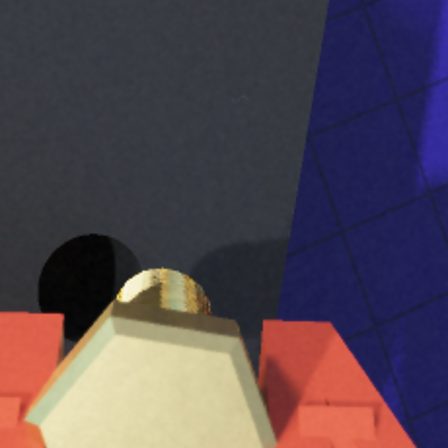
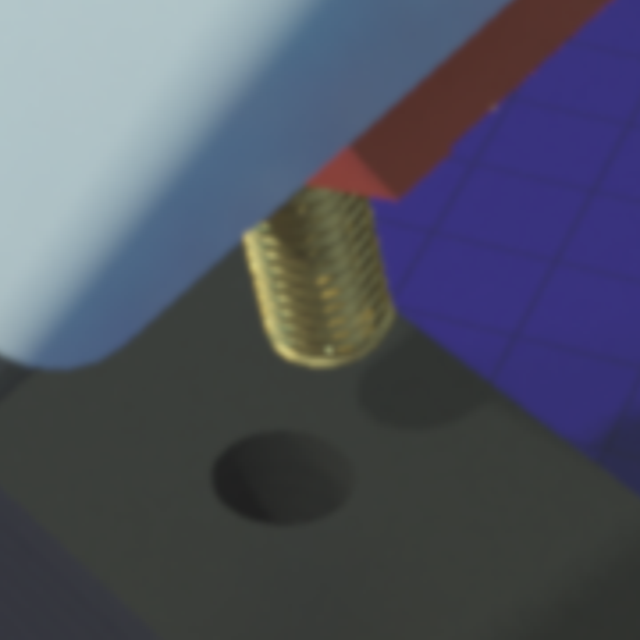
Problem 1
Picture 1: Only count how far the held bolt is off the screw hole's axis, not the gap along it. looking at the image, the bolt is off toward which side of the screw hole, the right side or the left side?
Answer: the right side
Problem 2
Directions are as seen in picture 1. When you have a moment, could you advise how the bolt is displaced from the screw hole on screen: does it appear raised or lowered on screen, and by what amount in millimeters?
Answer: Lowered, 1 mm
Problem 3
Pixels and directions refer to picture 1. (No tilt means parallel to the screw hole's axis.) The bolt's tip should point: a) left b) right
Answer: a
